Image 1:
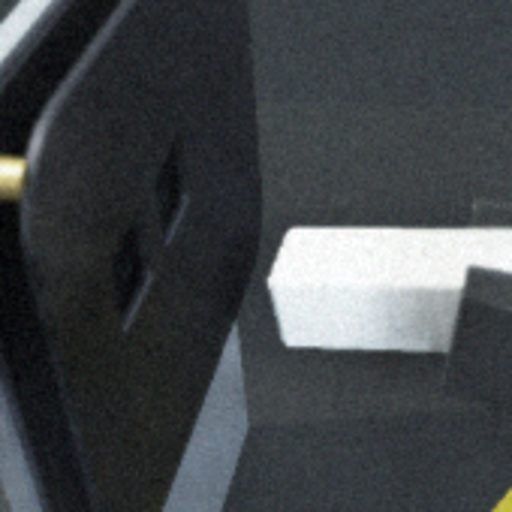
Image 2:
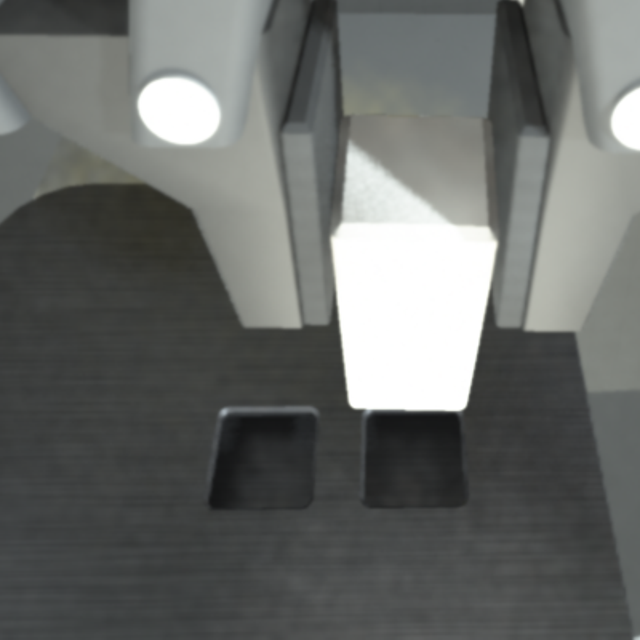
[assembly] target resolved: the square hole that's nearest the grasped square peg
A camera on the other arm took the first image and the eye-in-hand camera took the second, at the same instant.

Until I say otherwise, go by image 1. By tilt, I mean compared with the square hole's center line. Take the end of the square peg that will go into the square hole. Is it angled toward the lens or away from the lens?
Away from the lens

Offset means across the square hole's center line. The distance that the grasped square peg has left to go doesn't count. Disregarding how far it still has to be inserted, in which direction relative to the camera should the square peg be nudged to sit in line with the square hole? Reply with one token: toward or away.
toward

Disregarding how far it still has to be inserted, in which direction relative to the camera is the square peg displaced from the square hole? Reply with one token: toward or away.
away

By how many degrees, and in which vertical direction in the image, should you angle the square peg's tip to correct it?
5° up

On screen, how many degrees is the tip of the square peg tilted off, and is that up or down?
5°, down

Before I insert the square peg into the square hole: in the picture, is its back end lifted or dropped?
Lifted
